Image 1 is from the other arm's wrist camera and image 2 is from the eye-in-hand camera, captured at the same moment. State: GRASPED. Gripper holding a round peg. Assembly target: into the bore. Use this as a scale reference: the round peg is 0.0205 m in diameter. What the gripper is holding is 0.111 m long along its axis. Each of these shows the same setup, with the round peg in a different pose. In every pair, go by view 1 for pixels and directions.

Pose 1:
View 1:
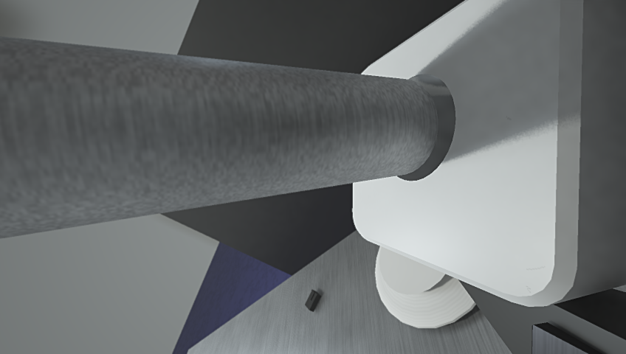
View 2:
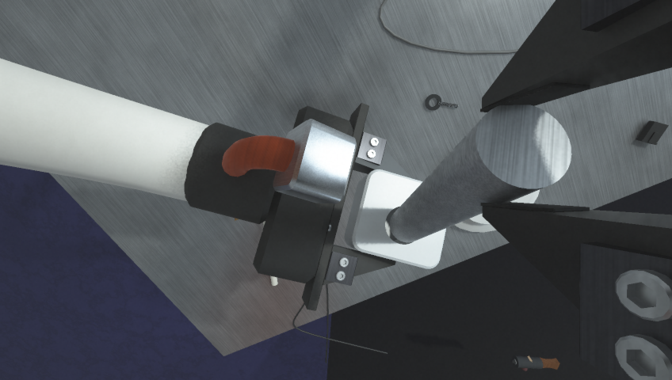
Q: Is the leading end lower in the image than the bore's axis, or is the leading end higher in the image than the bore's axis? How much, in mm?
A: lower, 0.2 mm
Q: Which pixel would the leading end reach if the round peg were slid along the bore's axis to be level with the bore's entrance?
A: (410, 129)
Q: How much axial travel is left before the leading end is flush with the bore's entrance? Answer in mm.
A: 3.9 mm

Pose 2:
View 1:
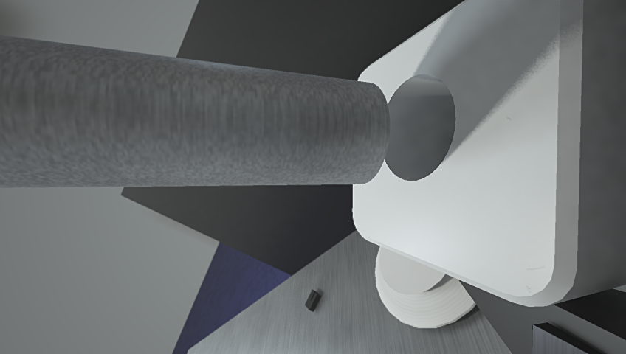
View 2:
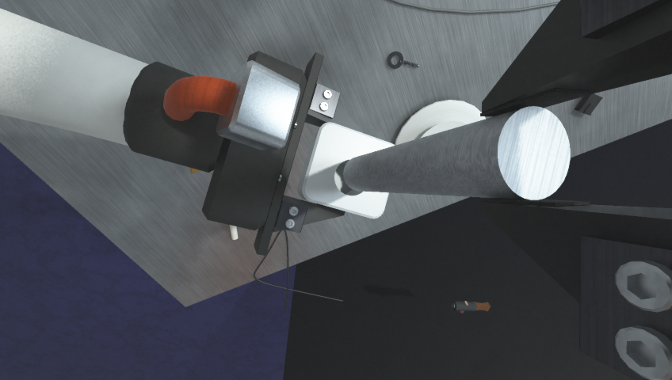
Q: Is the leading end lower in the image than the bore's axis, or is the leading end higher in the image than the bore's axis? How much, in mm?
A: lower, 2.0 mm
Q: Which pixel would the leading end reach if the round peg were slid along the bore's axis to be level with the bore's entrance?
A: (409, 138)
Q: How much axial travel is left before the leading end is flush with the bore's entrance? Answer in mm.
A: 12.7 mm

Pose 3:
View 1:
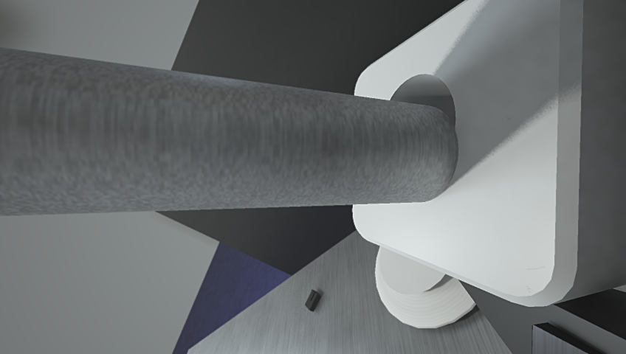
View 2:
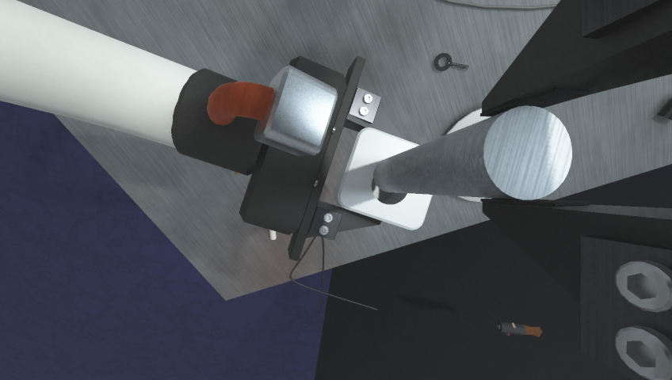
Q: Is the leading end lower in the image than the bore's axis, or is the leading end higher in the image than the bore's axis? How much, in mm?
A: lower, 5.4 mm
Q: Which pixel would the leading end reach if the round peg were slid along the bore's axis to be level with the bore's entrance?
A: (418, 154)
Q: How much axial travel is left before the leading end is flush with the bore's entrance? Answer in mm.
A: 0.2 mm
